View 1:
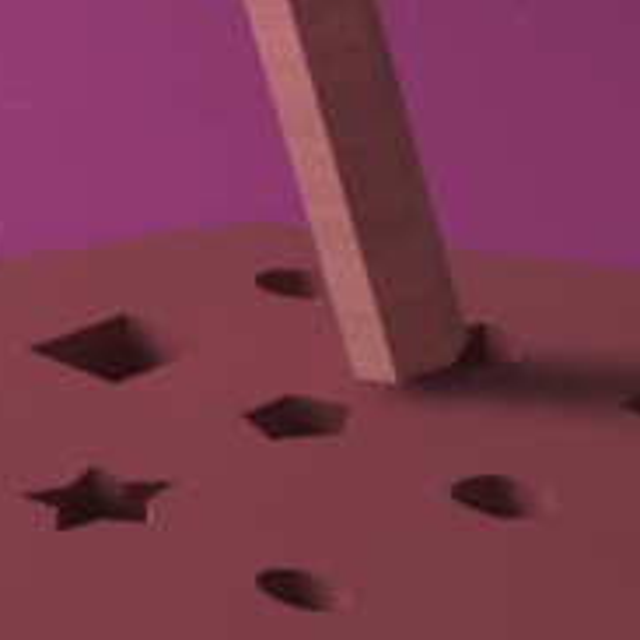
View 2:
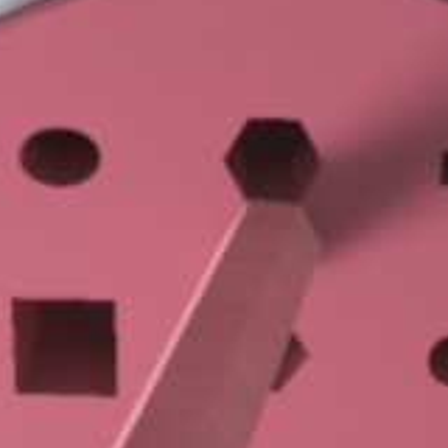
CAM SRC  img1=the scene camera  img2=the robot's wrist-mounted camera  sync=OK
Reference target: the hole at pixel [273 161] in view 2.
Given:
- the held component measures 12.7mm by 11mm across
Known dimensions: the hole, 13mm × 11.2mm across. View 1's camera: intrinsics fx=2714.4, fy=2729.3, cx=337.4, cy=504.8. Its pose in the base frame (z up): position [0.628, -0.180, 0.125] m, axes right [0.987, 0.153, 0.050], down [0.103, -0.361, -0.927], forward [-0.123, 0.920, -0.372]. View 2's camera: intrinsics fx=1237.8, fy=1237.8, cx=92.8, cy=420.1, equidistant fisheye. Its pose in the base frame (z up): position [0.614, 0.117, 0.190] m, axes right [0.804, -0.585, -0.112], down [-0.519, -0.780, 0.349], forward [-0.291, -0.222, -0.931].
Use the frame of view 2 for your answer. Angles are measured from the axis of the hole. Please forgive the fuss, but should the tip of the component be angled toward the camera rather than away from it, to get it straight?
No
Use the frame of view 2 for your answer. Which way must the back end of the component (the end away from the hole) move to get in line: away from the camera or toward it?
Toward it
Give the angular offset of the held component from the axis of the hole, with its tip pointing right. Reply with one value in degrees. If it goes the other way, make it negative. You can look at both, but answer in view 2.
+13
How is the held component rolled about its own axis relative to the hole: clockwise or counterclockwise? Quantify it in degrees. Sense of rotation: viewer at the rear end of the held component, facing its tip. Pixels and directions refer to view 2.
clockwise, 1°
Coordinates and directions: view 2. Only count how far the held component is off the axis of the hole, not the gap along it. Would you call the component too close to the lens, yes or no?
No
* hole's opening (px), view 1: [474, 345]
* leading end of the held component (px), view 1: [412, 357]
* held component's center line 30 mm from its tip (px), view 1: [334, 84]
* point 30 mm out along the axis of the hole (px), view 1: [478, 70]
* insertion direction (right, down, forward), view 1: [0.01, 0.90, 0.43]
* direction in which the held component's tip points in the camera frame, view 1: [0.27, 0.88, 0.38]
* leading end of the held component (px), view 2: [273, 241]
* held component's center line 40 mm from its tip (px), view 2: [197, 411]
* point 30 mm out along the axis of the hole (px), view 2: [280, 228]
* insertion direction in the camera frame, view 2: [0.11, -0.43, 0.90]
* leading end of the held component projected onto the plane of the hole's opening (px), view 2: [273, 237]
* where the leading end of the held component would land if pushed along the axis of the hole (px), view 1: [412, 372]
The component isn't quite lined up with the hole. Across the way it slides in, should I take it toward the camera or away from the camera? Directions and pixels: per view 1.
away
